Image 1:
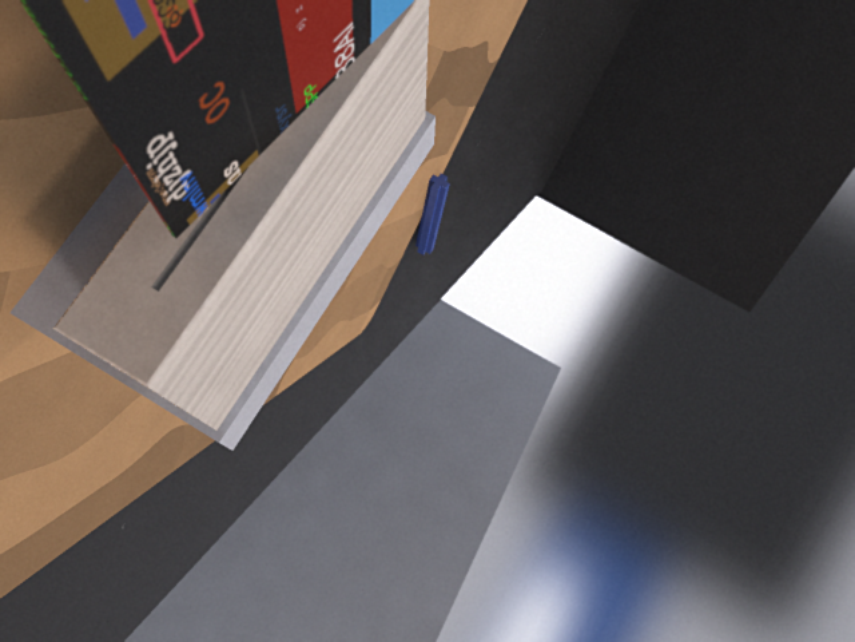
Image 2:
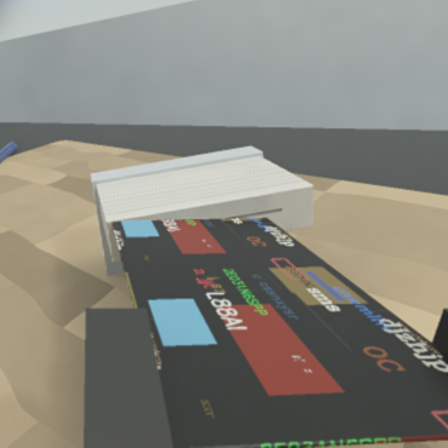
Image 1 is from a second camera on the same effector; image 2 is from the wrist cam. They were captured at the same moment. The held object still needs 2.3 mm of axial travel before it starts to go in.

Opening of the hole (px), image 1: [265, 136]
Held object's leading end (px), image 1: [307, 104]
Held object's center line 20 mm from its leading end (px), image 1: [295, 17]
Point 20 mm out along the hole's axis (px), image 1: [237, 55]
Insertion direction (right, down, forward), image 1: [-0.02, 0.27, 0.96]
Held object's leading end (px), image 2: [189, 220]
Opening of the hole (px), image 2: [206, 223]
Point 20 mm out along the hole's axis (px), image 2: [229, 249]
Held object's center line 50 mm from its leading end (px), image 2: [253, 300]
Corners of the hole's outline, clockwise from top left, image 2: [133, 234], [279, 208], [279, 211], [133, 237]
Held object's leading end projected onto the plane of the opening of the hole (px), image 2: [187, 217]
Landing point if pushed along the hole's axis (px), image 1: [309, 112]

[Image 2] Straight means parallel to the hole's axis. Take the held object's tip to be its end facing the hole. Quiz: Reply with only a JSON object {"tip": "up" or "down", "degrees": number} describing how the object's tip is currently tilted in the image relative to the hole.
{"tip": "down", "degrees": 2}

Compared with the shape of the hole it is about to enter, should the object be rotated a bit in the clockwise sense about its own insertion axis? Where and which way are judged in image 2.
No

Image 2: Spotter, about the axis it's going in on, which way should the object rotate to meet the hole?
Counterclockwise

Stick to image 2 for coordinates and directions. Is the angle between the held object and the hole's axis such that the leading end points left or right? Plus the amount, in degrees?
Right, 1°

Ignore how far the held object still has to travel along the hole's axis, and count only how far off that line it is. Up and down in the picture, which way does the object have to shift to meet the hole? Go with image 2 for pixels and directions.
Down

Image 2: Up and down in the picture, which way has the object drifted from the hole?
Up

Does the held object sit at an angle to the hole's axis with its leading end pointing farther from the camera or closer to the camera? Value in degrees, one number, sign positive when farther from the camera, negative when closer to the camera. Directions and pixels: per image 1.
+1
